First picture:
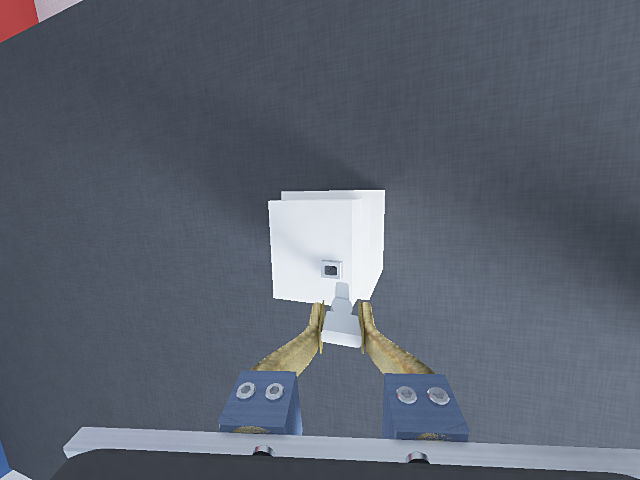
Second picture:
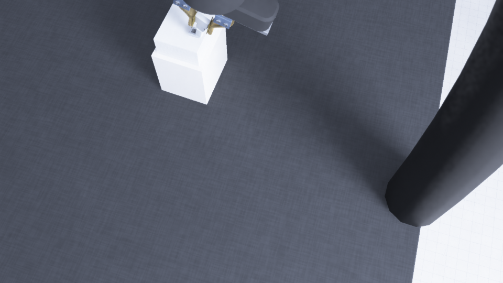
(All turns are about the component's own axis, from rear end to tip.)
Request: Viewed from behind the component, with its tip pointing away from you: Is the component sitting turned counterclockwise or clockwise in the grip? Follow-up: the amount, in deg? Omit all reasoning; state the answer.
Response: clockwise, 12°

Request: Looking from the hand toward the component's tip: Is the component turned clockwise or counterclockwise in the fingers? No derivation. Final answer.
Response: clockwise

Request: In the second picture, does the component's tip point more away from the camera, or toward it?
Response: away

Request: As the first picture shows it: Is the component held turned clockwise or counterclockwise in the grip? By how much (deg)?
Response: clockwise, 12°
